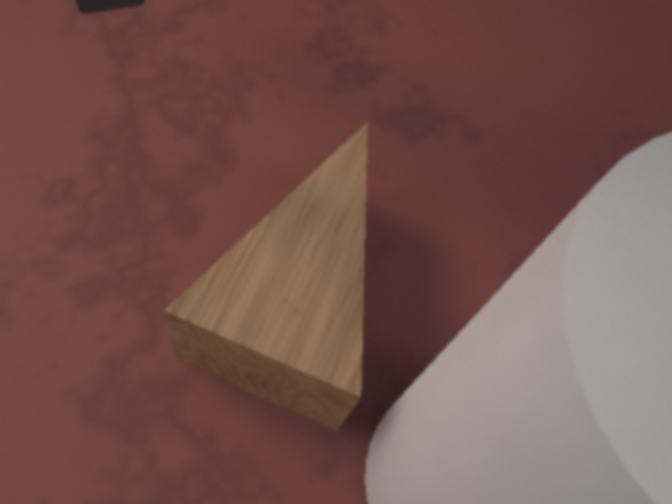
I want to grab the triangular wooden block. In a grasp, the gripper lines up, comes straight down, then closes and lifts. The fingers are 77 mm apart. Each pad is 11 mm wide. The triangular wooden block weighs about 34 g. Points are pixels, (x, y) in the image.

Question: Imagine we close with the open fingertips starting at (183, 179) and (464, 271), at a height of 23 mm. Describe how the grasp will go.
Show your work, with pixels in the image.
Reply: Way in: clear.
The fingers overlap it by 12 mm from their tips.
Width at the pads: 21 mm
Once gripped, the pads press on it about 20° from head-on.
Weight: about 34 g
Center of mass: (292, 296), 20 mm horizontally from the middle of where it's gripped
The pads can hold that.
Answer: It's held firmly, and lifts cleanly.
